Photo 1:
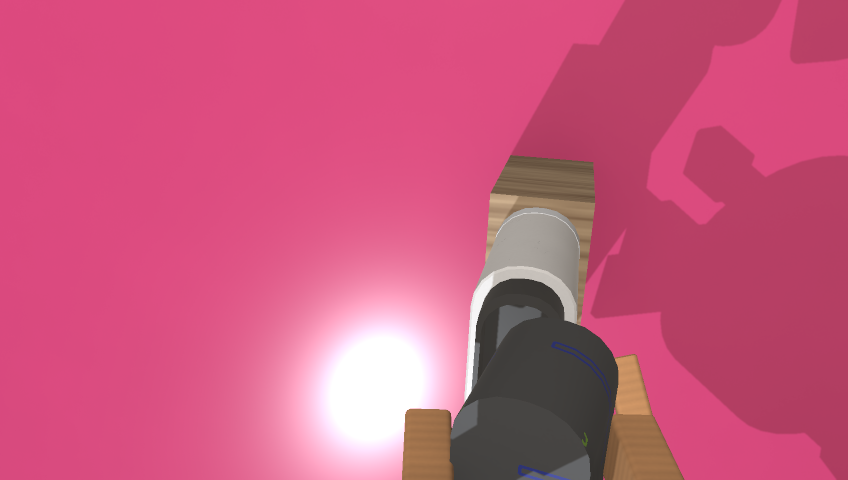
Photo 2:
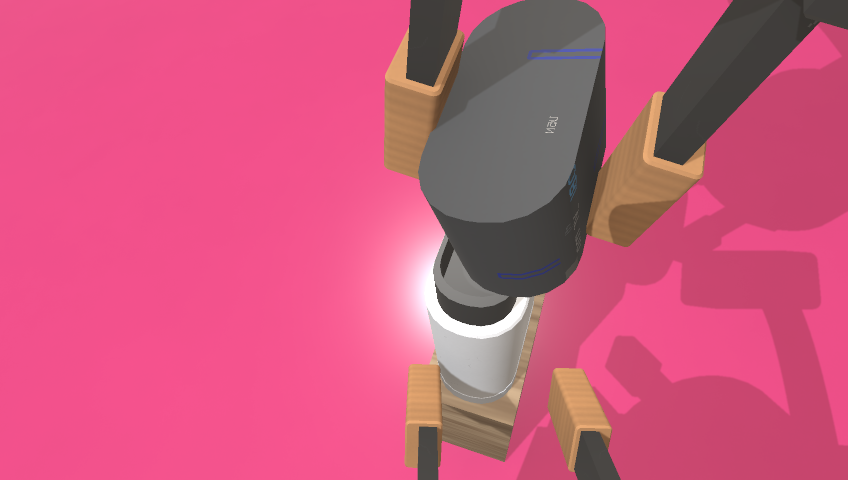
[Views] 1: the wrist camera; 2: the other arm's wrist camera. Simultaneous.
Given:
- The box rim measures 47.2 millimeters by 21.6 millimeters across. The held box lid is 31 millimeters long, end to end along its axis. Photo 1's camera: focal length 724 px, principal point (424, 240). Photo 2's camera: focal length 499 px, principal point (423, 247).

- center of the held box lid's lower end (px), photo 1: (551, 417)
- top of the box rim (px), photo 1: (514, 380)
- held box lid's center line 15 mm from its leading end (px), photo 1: (534, 459)
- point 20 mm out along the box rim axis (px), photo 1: (506, 422)
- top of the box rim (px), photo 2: (490, 227)
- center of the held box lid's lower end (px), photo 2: (534, 192)
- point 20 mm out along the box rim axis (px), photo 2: (491, 177)
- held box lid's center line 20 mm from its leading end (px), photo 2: (521, 136)
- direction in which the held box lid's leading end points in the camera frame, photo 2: [0.31, 0.47, 0.83]
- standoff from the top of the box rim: 16.4 mm
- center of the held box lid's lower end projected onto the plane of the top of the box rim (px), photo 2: (528, 232)
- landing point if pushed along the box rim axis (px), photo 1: (554, 383)
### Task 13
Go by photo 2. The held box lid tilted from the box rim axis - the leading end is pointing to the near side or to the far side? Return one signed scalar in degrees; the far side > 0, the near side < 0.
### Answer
+5
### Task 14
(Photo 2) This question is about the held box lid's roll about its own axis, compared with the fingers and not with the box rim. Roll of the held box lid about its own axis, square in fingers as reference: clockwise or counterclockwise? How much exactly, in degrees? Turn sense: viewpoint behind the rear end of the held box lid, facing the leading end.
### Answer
1° counterclockwise
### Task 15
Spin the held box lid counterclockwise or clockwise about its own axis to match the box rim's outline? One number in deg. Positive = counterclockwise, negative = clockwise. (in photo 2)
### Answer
+1
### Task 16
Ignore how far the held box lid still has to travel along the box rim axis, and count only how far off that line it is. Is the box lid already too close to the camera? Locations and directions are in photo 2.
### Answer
Yes
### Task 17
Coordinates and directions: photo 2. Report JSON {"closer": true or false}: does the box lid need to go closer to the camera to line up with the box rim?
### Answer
{"closer": false}
